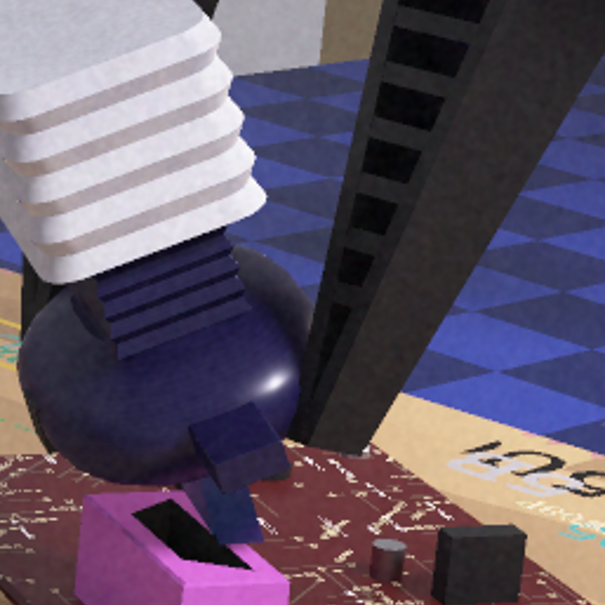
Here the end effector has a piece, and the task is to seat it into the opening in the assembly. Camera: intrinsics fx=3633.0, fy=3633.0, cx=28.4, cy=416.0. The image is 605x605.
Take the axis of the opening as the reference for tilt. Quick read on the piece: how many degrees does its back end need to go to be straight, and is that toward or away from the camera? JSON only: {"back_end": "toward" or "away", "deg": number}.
{"back_end": "away", "deg": 14}
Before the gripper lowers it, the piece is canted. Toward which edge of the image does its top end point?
Left
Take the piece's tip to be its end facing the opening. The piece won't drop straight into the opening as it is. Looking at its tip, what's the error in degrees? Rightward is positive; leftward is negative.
+19°
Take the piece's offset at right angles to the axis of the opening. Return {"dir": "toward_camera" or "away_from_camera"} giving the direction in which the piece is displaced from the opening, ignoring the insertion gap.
{"dir": "away_from_camera"}
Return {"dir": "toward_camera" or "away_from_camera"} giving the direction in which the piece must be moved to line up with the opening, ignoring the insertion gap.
{"dir": "toward_camera"}
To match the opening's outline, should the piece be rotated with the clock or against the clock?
against
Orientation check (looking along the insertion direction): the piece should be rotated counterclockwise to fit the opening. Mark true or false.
True
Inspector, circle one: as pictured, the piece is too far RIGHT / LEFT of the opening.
Right
